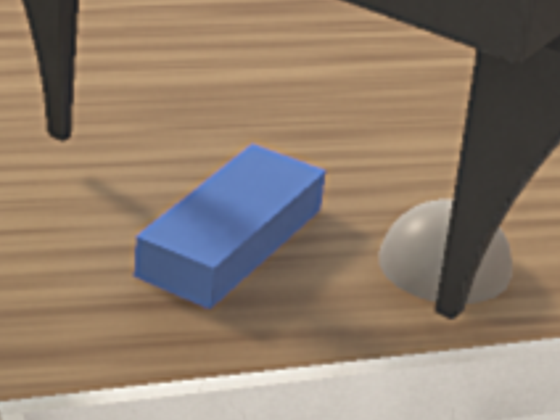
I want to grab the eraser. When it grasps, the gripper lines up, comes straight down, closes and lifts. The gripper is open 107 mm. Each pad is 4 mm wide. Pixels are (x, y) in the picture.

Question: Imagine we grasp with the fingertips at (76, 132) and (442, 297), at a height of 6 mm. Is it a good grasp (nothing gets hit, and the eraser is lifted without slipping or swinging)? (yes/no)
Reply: yes
